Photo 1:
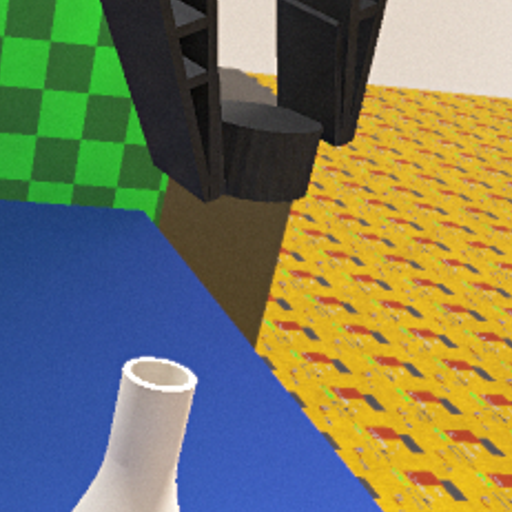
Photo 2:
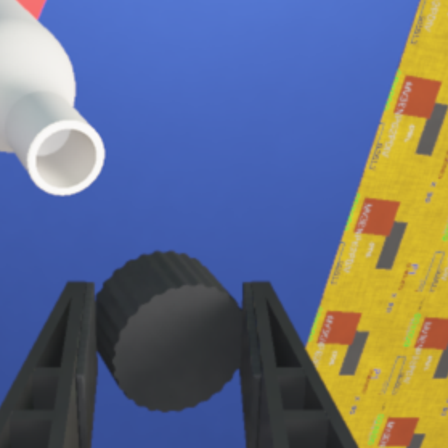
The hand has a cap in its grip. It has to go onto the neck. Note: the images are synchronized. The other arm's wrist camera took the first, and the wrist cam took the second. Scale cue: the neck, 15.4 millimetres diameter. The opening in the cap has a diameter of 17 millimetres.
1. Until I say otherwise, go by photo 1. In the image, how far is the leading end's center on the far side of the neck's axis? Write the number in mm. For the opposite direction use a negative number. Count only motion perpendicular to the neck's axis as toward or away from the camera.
-7.4
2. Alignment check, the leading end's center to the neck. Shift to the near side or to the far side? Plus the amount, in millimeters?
far side, 7.4 mm
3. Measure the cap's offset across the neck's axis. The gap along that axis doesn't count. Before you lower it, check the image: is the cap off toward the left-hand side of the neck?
No
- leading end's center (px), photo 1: [245, 183]
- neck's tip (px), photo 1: [160, 373]
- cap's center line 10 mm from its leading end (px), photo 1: [257, 129]
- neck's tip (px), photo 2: [66, 158]
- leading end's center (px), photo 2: [154, 312]
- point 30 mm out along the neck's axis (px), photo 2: [115, 220]
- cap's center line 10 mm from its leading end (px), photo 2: [176, 342]
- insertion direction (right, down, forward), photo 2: [-0.36, -0.40, 0.84]
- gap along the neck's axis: 44.2 mm
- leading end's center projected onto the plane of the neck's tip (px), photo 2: [78, 207]
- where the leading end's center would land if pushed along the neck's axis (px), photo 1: [195, 396]
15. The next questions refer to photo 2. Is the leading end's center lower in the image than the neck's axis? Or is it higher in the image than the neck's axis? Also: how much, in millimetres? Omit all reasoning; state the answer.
lower, 10.8 mm
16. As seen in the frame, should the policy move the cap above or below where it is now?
Above
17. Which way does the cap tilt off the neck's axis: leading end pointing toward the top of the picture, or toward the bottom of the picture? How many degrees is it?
down, 1°
